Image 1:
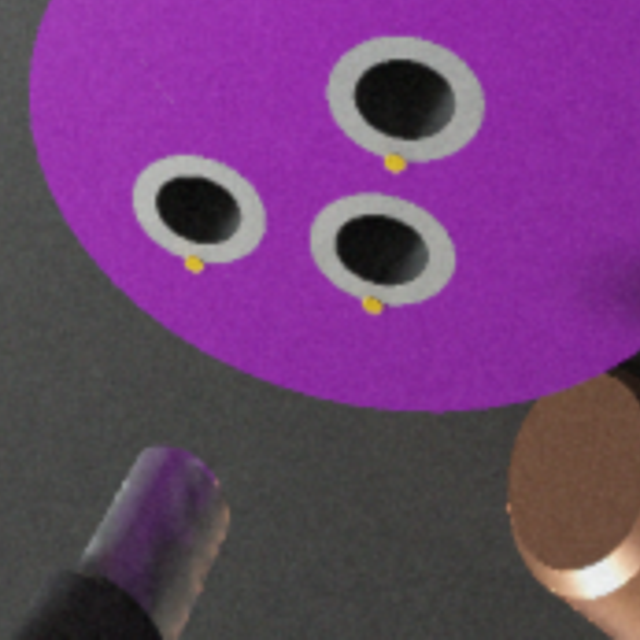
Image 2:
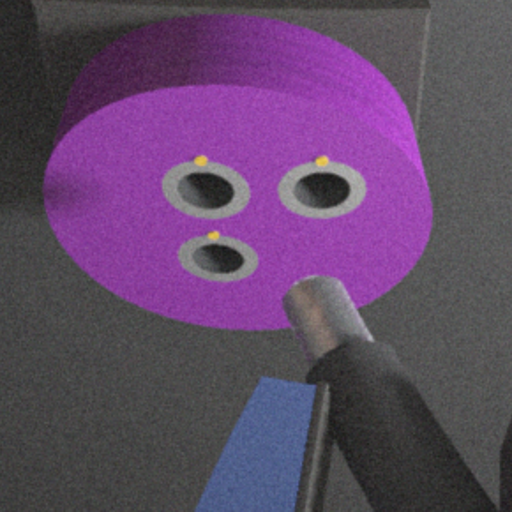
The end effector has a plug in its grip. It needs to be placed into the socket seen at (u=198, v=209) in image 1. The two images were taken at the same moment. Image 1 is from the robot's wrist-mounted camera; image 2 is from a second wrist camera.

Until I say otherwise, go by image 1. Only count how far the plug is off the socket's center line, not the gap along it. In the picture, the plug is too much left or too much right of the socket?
Too much right
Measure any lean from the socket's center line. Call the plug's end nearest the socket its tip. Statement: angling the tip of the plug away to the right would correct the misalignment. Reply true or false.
false
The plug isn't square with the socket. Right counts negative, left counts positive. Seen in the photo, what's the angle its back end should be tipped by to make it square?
-17°
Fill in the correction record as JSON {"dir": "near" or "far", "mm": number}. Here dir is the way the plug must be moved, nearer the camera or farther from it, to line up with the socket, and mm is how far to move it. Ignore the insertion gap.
{"dir": "near", "mm": 6}
